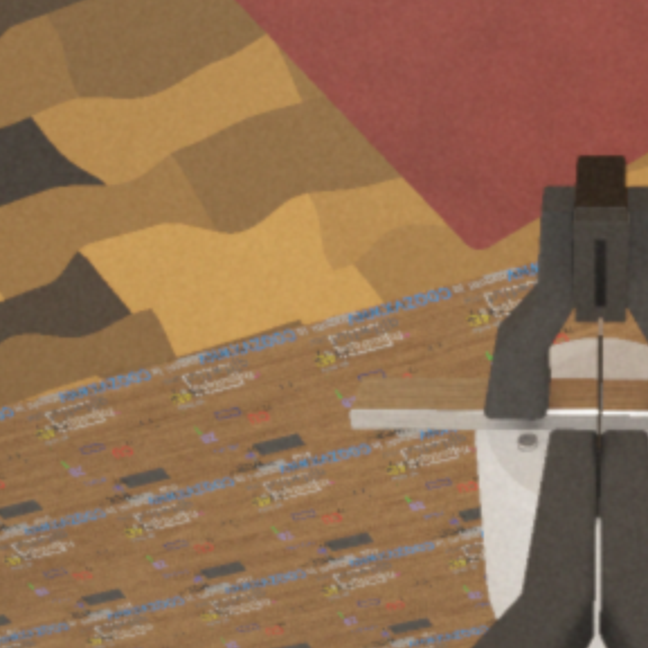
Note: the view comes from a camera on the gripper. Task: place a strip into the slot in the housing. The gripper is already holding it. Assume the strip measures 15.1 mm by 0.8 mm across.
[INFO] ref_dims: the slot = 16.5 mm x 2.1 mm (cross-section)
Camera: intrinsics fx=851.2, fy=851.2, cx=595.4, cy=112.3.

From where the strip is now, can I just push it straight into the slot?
Yes. It's lined up and straight, so push it straight in.
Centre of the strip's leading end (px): (600, 352)
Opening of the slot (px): (600, 275)
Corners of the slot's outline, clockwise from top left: (595, 241), (606, 241), (606, 308), (595, 307)
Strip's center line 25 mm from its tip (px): (598, 472)
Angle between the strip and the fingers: 0°
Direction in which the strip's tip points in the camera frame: [0.01, -0.46, 0.89]
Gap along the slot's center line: 21.4 mm
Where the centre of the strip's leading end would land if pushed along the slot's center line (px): (601, 275)
